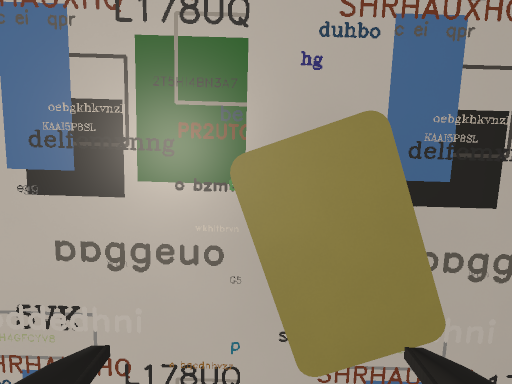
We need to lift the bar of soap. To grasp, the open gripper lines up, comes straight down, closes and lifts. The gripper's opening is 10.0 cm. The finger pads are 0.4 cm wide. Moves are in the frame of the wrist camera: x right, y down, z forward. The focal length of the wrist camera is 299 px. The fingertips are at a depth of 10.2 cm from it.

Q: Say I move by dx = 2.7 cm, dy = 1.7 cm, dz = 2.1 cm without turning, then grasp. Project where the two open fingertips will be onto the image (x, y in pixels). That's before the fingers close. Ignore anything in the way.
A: (200, 364) and (444, 365)

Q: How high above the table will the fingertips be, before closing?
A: 1.5 cm

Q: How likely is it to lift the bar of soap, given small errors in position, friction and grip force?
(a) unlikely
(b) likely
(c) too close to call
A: a
